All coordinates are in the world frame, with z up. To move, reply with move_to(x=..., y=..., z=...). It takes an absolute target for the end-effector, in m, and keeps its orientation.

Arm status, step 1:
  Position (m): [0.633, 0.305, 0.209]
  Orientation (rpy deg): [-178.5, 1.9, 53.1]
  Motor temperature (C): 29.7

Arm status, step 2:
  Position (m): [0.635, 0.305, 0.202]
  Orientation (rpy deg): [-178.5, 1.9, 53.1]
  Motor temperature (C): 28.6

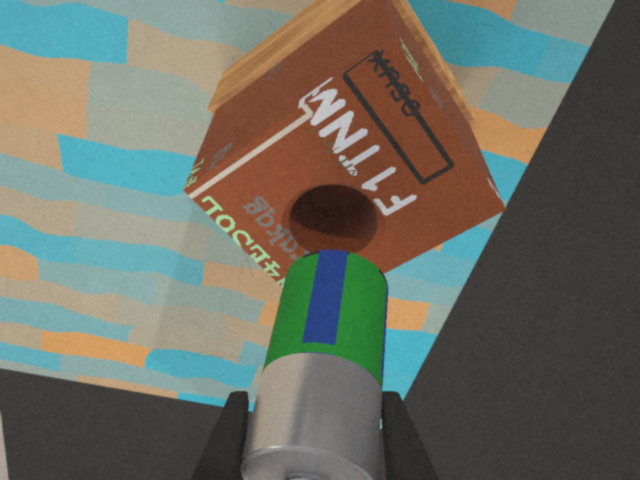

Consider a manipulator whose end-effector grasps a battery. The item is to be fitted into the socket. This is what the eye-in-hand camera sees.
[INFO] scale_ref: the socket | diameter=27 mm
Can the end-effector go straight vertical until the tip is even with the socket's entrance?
move_to(x=0.635, y=0.305, z=0.171)

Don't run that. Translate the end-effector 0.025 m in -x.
move_to(x=0.610, y=0.305, z=0.202)
